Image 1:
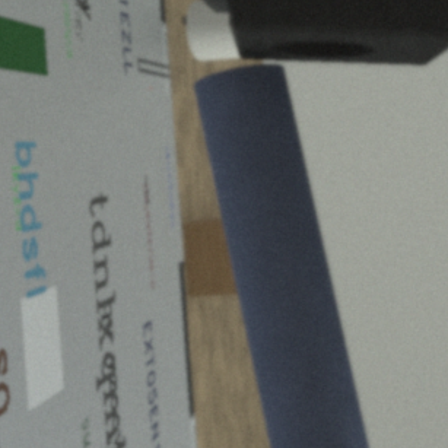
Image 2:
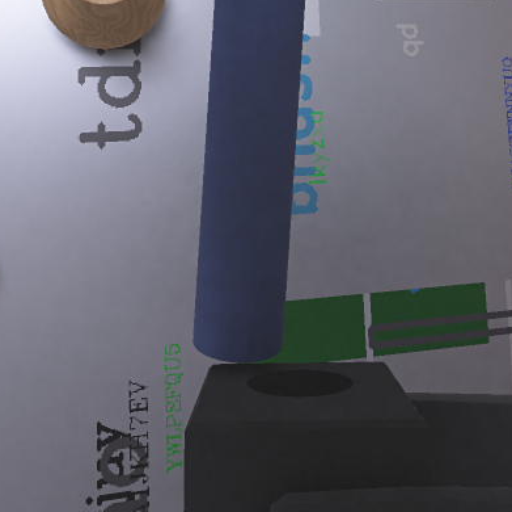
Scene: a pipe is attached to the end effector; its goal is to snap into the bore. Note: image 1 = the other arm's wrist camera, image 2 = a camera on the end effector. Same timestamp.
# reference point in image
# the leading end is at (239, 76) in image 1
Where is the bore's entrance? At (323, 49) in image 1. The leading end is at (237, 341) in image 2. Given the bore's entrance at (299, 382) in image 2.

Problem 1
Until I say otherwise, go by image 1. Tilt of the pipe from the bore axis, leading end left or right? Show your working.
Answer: Leading end at (239, 76)
50 mm back along its center line: (311, 408)
If it were straight, that would be at (231, 411)
The difference has a component of 80.3 px right
At about 6.82 px/mm, that's 80.3 / 6.82 = 11.8 mm
Its rear end leans asin(11.8 / 50) = 14° that way, so its leading end points left
Answer: left

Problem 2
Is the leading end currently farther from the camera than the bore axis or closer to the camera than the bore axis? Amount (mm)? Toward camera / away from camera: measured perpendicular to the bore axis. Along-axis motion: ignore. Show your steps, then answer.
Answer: Image 1: leading end at (239, 76), bore at (323, 49)
Image 2: leading end at (237, 341), bore at (299, 382)
Let g be the gap along the axis, d the offset away from image 1's camera, and s the offset to the right in image 1
s ≈ -12.2 mm
In image 1 it looks 4.4 mm out along the axis: 0.99 g + 0.15 d + 0.01 s = 4.4
In image 2 it looks -9.4 mm across the axis (right is positive): -1.0 d + 0.03 s = -9.4
Solving: g = 3.2 mm, d = 9.0 mm
Answer: 9.0 mm farther

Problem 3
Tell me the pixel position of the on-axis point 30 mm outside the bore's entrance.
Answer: (319, 263)

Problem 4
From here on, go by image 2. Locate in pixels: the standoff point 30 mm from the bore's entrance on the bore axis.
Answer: (294, 159)

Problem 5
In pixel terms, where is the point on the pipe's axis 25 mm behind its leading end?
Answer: (248, 179)

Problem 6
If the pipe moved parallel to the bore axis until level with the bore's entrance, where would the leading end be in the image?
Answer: (237, 363)

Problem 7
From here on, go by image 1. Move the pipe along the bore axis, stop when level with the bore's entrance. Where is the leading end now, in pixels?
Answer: (239, 56)
